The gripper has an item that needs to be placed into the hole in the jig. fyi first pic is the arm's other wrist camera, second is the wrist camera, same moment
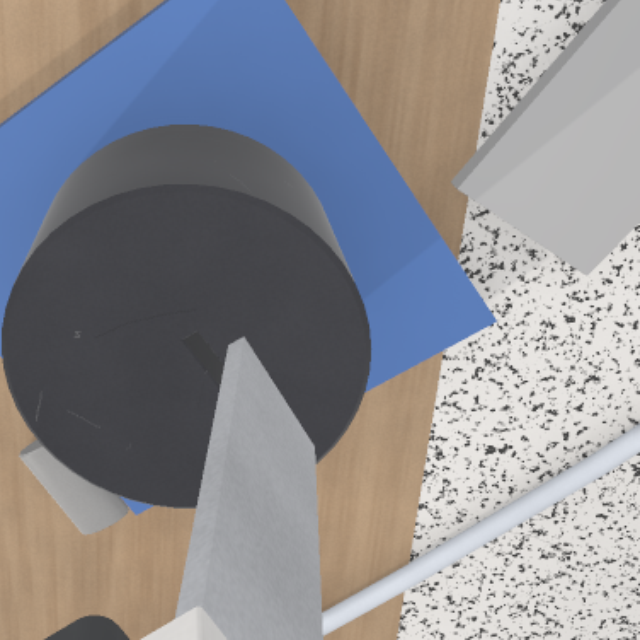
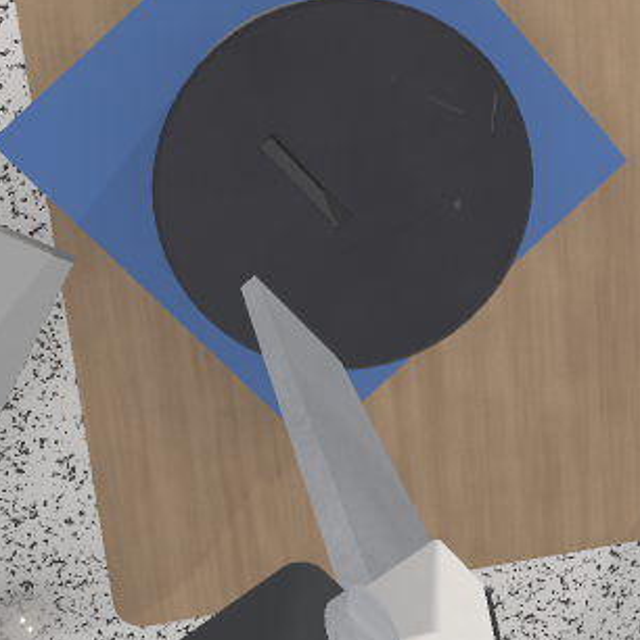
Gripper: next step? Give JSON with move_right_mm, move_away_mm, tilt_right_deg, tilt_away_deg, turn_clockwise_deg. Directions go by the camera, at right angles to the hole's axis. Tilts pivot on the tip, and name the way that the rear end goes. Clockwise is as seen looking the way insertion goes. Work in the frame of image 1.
{"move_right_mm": -9.6, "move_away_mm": 16.8, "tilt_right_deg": 6, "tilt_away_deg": 7, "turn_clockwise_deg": -2}
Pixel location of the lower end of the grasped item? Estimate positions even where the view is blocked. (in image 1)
[271, 395]
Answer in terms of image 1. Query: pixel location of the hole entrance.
[221, 376]
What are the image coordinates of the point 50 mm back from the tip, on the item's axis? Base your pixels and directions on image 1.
[261, 573]
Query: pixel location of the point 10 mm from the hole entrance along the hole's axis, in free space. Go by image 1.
[223, 400]
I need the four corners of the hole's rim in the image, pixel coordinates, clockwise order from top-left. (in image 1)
[183, 340], [197, 332], [258, 411], [244, 419]
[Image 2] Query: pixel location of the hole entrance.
[305, 182]
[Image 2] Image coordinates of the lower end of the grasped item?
[292, 325]
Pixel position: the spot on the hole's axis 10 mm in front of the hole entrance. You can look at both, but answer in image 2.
[309, 192]
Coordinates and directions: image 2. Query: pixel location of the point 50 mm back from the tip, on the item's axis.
[368, 505]
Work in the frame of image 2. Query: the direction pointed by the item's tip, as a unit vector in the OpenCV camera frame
[-0.26, -0.26, 0.93]
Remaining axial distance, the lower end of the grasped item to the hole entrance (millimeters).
35.8 mm
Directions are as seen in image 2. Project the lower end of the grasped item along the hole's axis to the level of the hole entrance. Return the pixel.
[282, 265]
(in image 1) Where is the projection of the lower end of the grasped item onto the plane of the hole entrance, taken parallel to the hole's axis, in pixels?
[257, 306]
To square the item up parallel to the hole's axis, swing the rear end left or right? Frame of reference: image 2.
left
